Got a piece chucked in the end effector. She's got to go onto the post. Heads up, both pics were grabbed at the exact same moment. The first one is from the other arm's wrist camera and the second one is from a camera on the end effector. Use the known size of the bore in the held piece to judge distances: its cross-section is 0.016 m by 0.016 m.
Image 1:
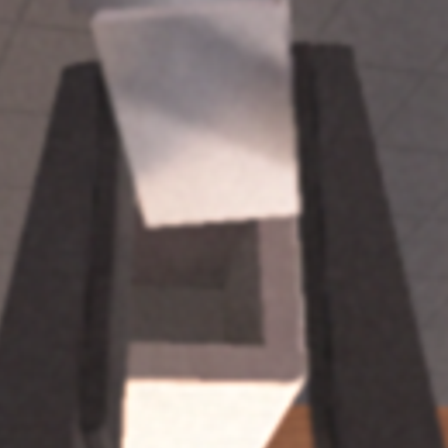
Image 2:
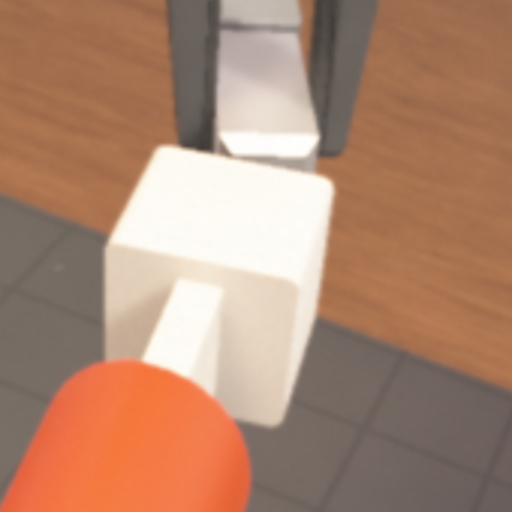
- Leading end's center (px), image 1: (188, 273)
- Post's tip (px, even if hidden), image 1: (226, 162)
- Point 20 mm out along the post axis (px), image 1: (243, 257)
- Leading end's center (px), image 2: (237, 237)
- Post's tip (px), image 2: (266, 185)
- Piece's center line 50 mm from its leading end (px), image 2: (140, 479)
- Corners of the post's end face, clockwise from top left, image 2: (233, 153), (305, 155), (298, 217), (229, 215)
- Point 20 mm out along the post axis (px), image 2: (278, 263)
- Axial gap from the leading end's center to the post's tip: 17.8 mm
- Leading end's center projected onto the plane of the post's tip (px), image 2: (229, 169)
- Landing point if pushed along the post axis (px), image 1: (167, 190)
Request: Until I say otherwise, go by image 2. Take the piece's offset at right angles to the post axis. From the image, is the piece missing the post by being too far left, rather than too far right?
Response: Yes
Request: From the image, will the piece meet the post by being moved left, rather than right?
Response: No
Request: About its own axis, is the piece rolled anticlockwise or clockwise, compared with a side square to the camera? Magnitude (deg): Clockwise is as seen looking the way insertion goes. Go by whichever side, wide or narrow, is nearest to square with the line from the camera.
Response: Anticlockwise, 14°
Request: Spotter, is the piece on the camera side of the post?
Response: Yes
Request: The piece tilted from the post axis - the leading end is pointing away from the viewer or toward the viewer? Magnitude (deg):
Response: Away, 2°
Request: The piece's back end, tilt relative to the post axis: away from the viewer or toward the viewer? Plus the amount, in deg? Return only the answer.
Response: Toward, 2°
